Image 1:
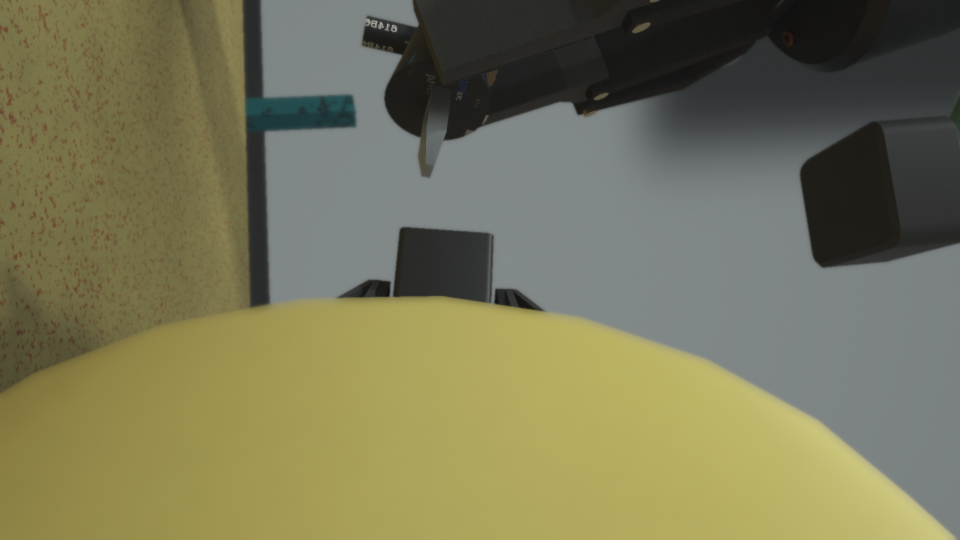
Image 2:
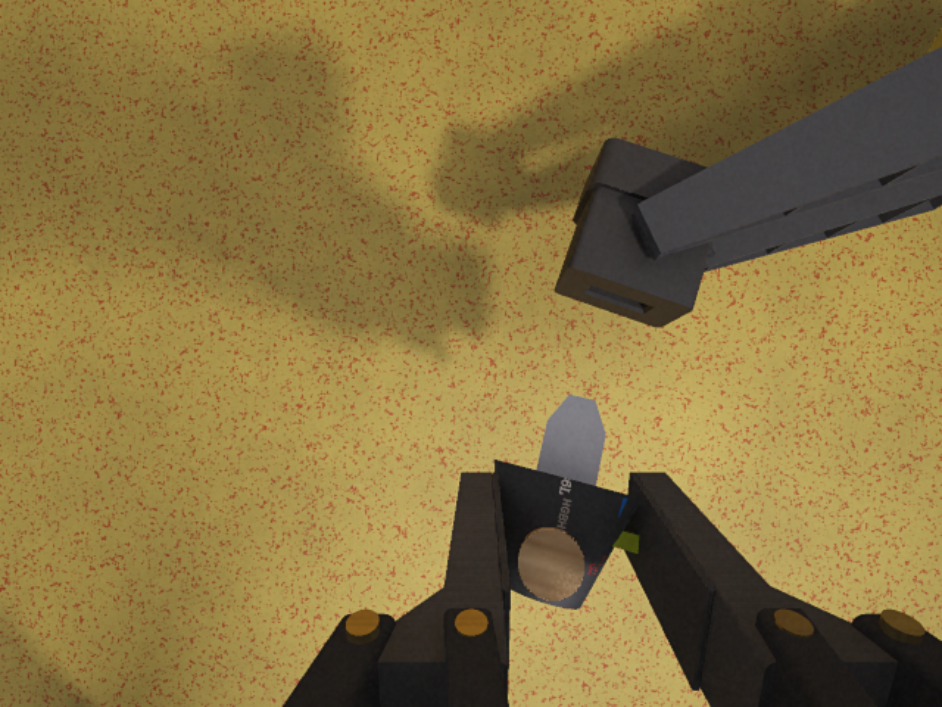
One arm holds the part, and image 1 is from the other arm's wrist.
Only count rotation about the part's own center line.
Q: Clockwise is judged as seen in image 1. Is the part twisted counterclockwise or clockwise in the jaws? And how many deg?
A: Clockwise, 8°

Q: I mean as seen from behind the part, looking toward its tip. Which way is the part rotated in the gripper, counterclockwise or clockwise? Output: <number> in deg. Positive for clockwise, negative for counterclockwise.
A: -8

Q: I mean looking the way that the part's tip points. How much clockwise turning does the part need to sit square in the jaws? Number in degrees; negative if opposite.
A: 8
